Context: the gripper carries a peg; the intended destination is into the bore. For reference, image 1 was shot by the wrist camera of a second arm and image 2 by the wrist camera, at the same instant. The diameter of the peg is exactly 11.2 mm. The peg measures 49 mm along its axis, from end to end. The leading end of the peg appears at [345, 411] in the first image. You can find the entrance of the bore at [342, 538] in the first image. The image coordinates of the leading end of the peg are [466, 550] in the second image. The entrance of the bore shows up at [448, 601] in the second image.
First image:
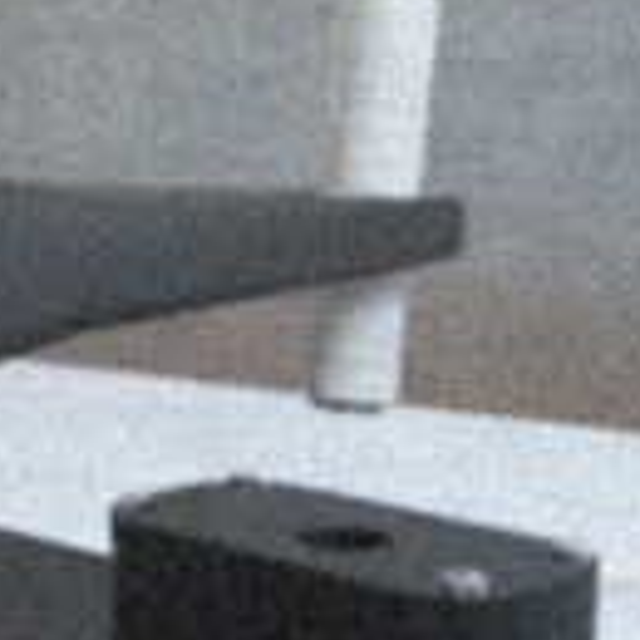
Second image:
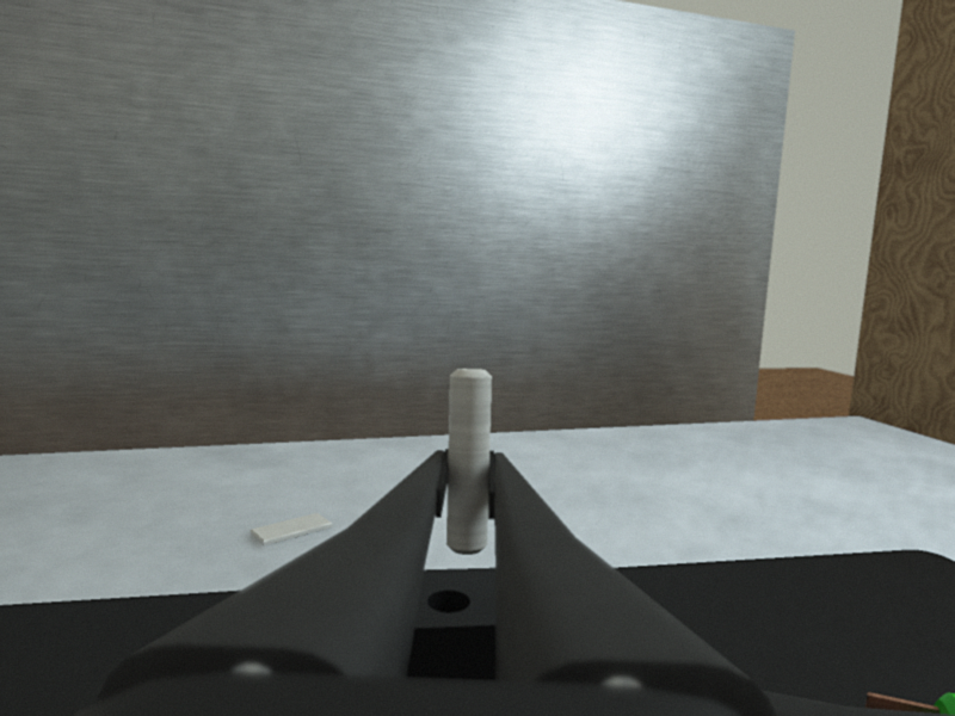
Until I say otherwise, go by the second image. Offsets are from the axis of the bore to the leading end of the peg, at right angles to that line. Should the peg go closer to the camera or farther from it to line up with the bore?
Farther
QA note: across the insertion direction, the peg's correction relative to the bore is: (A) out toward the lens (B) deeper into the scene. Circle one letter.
B
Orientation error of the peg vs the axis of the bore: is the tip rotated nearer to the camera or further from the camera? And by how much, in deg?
Nearer, 7.6 deg
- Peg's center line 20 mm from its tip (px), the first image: [363, 241]
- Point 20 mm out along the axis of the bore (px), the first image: [344, 379]
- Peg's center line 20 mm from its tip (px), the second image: [468, 476]
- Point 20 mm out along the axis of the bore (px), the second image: [450, 533]
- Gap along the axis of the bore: 17 mm
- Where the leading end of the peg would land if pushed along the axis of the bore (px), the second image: [464, 608]
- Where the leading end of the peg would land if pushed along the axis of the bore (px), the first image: [344, 550]
